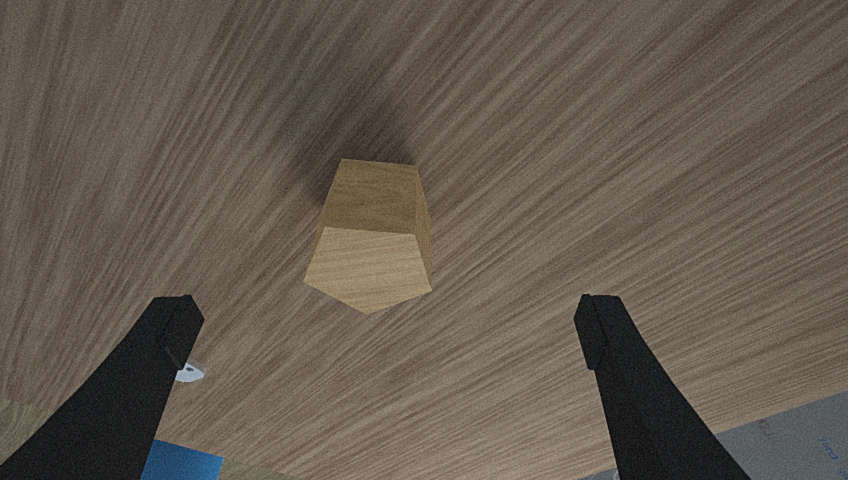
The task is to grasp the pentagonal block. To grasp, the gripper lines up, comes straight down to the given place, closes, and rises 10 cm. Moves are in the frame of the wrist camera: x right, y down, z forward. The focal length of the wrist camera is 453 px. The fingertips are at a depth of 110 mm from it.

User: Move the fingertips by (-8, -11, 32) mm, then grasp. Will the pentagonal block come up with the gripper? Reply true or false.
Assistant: true

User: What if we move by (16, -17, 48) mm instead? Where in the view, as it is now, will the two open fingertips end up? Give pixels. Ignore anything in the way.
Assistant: (311, 237) and (575, 236)

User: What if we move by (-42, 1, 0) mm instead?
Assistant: (28, 309) and (405, 308)

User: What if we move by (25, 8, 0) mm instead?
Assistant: (301, 340) and (679, 339)

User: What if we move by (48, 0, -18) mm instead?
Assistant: (392, 319) and (846, 318)
